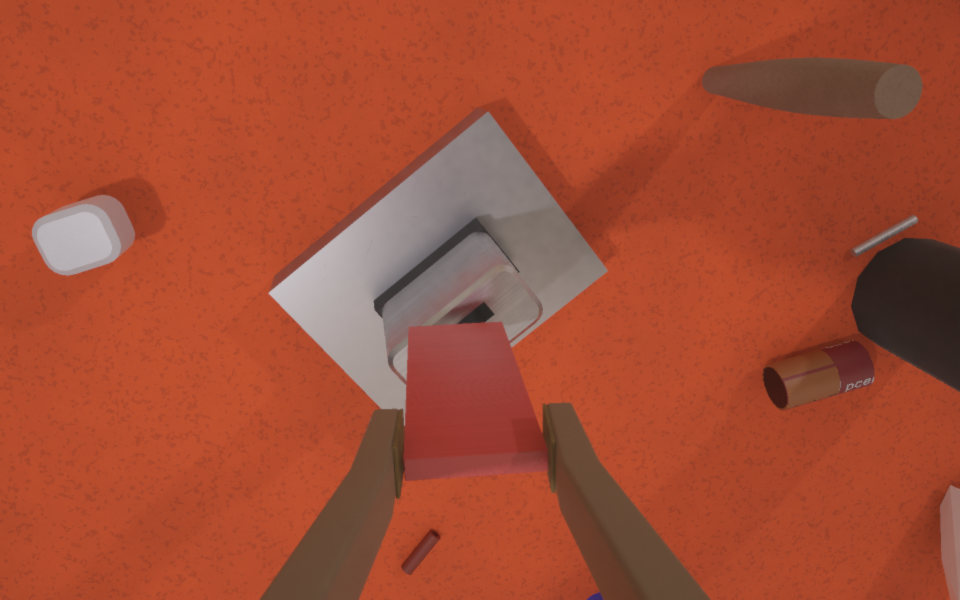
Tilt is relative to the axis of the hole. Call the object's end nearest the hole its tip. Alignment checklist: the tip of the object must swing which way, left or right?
left

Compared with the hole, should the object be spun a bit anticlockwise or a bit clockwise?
anticlockwise

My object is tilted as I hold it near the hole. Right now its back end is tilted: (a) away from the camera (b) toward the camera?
b

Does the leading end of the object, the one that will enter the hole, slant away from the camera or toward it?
away

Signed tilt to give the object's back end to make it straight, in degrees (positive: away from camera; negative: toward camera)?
+3°

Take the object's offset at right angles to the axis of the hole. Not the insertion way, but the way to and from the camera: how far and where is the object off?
4.9 mm too close to the camera
